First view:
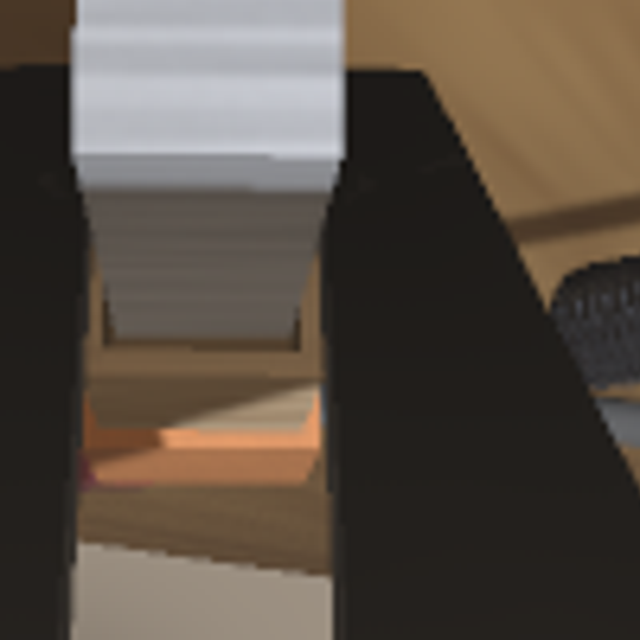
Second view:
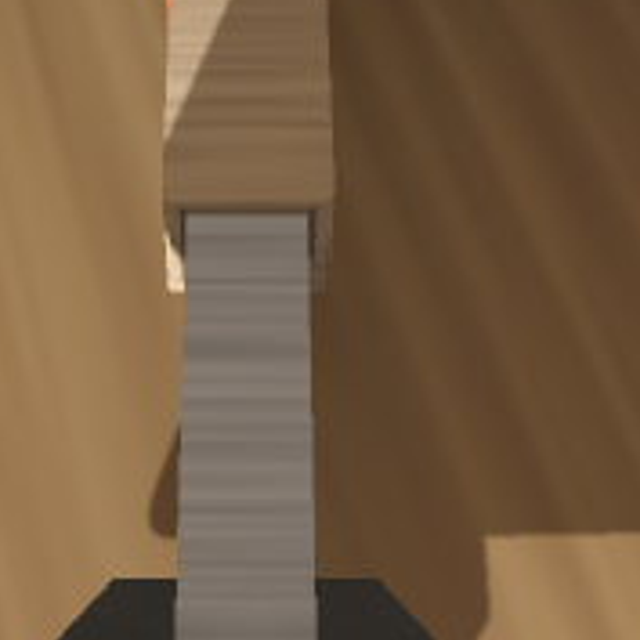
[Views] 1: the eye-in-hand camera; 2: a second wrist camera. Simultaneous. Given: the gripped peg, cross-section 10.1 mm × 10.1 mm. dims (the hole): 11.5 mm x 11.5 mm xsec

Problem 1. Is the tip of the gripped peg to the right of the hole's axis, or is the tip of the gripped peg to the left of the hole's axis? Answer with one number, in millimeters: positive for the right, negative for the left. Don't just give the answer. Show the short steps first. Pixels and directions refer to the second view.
Leading end at (246, 249), hole at (248, 247)
Gap along the axis ≈ 0.2 mm
Pushed straight in, it lands at (246, 248)
Its miss has a component of 1.4 px to the left
Scale that way ≈ 11.63 px/mm
Offset = 1.4 / 11.63 = 0.1 mm
=> -0.1
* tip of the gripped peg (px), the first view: (203, 248)
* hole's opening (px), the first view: (201, 251)
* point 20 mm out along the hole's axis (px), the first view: (201, 193)
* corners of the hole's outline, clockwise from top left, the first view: (103, 153), (301, 154), (301, 351), (100, 349)
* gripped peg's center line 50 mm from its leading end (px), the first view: (207, 62)
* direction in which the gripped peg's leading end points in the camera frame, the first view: [0.00, 0.23, 0.97]
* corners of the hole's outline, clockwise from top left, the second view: (179, 207), (317, 207), (312, 284), (183, 284)
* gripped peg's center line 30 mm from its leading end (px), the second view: (246, 571)
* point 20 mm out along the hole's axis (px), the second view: (248, 453)
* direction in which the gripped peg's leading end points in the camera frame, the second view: [0.00, -0.83, 0.55]
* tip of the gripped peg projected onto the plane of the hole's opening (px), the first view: (203, 249)

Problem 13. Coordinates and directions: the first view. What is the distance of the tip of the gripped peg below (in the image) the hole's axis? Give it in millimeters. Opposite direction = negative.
-0.1
